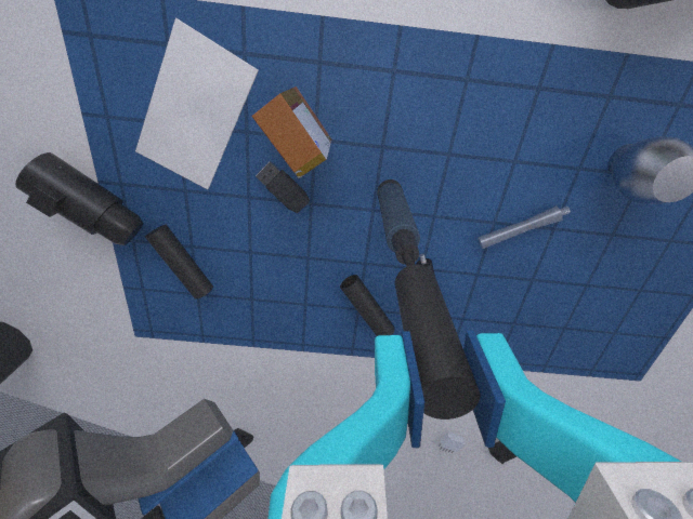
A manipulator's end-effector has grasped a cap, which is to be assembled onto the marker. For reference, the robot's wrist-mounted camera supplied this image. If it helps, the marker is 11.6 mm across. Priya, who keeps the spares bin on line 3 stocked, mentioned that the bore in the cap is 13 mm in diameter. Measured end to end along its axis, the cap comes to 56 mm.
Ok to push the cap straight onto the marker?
Yes. It's lined up and straight, so guide it straight on.

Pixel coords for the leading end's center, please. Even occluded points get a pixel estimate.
(415, 281)

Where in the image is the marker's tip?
(410, 265)

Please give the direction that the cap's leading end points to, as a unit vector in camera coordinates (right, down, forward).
[0.01, -0.48, 0.87]

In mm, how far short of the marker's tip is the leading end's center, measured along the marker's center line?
11.8 mm

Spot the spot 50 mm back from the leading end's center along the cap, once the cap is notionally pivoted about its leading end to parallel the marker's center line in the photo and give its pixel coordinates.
(443, 380)

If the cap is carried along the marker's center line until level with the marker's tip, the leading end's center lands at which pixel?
(410, 266)
